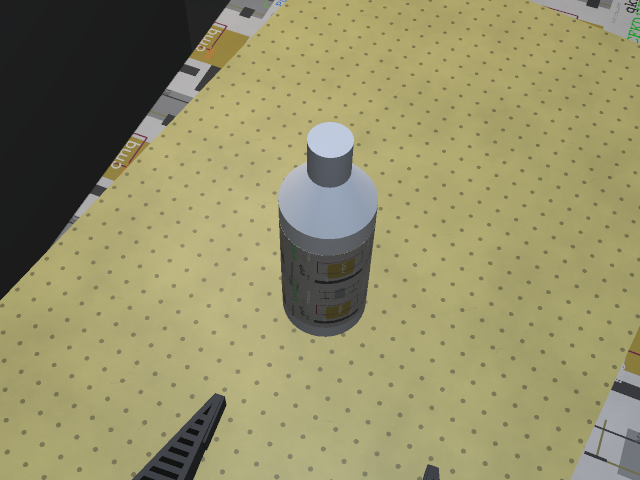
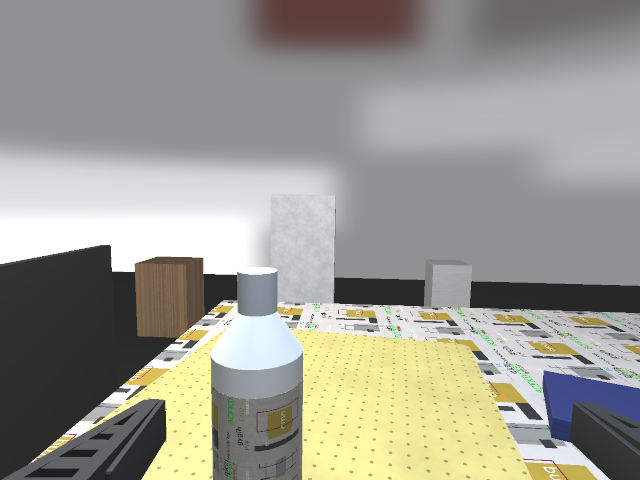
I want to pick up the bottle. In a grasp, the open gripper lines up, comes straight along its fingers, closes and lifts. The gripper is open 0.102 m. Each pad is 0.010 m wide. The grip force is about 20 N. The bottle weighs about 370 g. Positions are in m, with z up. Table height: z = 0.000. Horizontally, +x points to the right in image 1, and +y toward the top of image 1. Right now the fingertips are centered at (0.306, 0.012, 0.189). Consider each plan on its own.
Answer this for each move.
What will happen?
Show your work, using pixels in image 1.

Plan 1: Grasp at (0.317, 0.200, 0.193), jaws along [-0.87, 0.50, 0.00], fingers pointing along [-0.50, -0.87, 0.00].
Open fingertips: (271, 98) and (419, 164)
Their height above the table: 0.193 m
Way in: clear.
The fingers overlap it by 0.003 m from their tips.
They meet a corner or a slope.
That's too steep for friction to hold.
Answer: It slips out as the fingers close.

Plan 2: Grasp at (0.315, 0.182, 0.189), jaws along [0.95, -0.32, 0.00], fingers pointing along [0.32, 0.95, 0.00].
Open fingertips: (259, 136) and (422, 181)
Their height above the table: 0.189 m
Way in: clear.
The fingers overlap it by 0.005 m from their tips.
They only catch its edge, so the first finger pushes it aside.
Answer: A finger catches its edge, and pushes it aside.

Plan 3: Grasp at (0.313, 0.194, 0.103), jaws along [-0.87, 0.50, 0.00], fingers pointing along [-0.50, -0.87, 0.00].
Open fingertips: (269, 193) and (398, 255)
Their height above the table: 0.103 m
Way in: clear.
The fingers overlap it by 0.030 m from their tips.
Width at the pads: 0.064 m
Once gripped, the pads press on it about 5° from head-on.
Weight: about 370 g
Center of mass: (326, 244)
The pads can hold that.
Answer: It's held firmly, and lifts cleanly.
